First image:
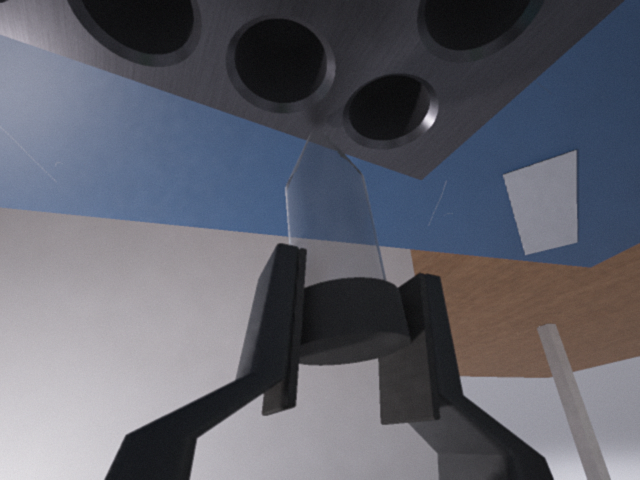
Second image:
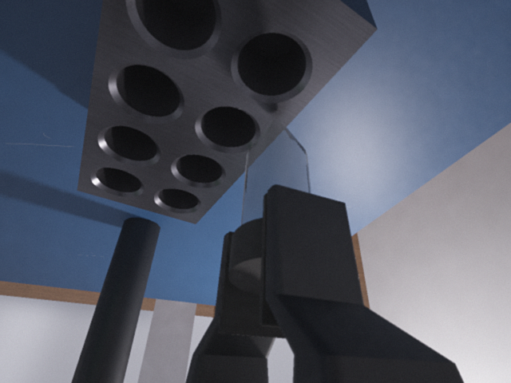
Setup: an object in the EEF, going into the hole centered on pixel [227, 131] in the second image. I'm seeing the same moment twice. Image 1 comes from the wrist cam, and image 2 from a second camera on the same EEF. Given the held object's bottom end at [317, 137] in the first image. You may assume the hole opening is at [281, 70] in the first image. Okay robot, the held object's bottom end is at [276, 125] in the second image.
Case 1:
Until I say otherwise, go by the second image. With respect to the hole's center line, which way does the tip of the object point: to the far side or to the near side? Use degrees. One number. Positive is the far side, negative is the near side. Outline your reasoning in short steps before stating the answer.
If it were straight, the object would be seen about 43° from end-on
It's seen about 39° from end-on
Its rear end leans 43 - 39 = 4° to the near side, so its tip points to the far side
Answer: 4
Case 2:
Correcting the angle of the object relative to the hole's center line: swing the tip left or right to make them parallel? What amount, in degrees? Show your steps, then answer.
Tip at [276, 125]
20 mm back along its center line: [276, 161]
If it were straight, that would be at [276, 164]
The difference has a component of 0.2 px left
At about 2.83 px/mm, that's 0.2 / 2.83 = 0.1 mm
Its rear end leans asin(0.1 / 20) = 0° that way
Answer: 0 degrees
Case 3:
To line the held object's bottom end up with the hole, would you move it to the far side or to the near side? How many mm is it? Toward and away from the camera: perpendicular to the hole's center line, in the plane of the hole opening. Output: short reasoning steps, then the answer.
The second image: tip at [276, 125], hole at [227, 131]
The first image: tip at [317, 137], hole at [281, 70]
Let g be the gap along the axis, d the offset away from the second image's camera, and s the offset to the right in the second image
s ≈ 19.6 mm
In the second image it looks -5.3 mm out along the axis: 0.71 g + 0.7 d - 0.08 s = -5.3
In the first image it looks 11.6 mm across the axis (right is positive): -0.99 d + 0.13 s = 11.6
Solving: g = 3.8 mm, d = -9.1 mm
Answer: Far side, 9.1 mm
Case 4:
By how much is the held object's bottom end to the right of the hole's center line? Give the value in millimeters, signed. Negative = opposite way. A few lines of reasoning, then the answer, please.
Tip at [276, 125], hole at [227, 131]
Gap along the axis ≈ 3.7 mm
Pushed straight in, it lands at [276, 118]
Its miss has a component of 47.5 px right
Scale that way ≈ 2.42 px/mm
Offset = 47.5 / 2.42 = 19.6 mm
Answer: 19.6
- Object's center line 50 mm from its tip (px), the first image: [340, 294]
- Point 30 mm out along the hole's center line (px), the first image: [277, 158]
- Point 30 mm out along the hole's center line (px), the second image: [220, 189]
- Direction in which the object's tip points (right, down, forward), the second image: [0.04, -0.78, 0.62]
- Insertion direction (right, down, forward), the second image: [0.04, -0.83, 0.56]
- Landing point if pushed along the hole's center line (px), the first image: [317, 128]
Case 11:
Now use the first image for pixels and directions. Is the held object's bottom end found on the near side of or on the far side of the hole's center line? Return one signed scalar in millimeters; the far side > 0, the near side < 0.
19.1
